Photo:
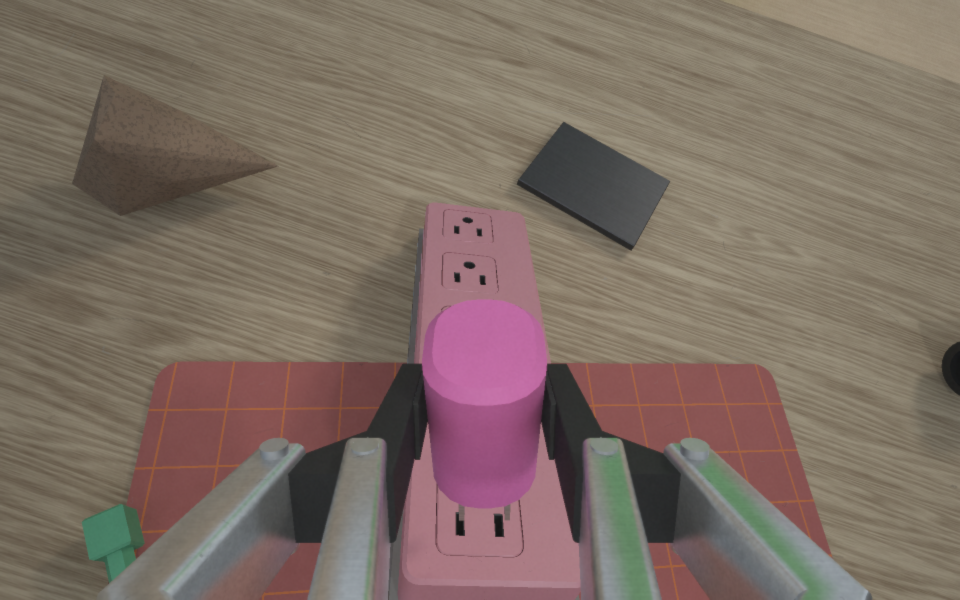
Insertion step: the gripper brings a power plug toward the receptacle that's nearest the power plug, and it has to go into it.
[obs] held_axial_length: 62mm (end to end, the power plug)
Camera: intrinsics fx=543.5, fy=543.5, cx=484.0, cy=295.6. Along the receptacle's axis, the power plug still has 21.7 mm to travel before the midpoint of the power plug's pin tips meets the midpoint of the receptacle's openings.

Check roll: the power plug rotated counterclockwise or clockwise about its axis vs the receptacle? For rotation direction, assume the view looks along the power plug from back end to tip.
Clockwise
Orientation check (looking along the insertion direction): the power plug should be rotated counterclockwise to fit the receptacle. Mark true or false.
True
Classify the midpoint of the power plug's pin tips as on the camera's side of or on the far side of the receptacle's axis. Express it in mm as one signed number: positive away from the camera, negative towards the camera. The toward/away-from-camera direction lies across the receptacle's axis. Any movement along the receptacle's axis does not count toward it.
-7
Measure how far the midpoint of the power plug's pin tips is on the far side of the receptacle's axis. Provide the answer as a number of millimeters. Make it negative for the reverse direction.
-7
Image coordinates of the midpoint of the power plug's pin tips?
[484, 494]
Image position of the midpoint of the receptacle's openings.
[478, 509]
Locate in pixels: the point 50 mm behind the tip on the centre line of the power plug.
[484, 378]
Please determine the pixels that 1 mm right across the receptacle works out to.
3.1
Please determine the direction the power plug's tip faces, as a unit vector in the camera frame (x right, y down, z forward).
[0.00, 0.78, 0.63]
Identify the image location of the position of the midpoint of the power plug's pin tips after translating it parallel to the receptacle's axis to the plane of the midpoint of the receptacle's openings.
[473, 529]
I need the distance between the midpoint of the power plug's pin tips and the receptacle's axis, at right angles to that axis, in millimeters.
7 mm
